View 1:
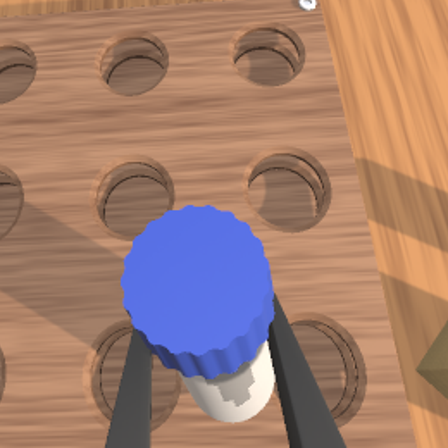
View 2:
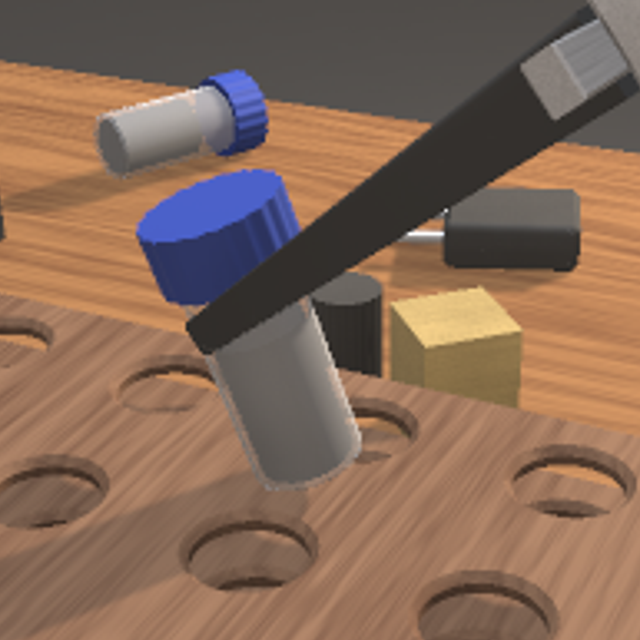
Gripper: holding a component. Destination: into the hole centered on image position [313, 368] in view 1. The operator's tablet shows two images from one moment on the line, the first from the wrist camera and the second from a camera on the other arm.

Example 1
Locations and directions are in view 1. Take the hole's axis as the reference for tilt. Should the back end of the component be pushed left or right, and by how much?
Right, 6.8°
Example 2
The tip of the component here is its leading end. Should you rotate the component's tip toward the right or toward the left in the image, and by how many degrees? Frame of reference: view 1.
Toward the left, 6.8°
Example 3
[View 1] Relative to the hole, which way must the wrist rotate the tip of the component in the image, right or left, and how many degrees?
Left, 6.8 degrees
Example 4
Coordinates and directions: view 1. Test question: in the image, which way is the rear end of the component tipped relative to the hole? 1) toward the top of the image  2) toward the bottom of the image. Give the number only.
1
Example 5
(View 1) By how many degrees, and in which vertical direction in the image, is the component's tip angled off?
15.5° down
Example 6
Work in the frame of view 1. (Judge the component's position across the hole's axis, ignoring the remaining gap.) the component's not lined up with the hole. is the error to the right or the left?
to the left
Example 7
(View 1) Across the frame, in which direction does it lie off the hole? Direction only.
left
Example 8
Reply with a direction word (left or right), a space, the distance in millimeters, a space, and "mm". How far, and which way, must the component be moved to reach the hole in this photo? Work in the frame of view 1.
right 23.9 mm
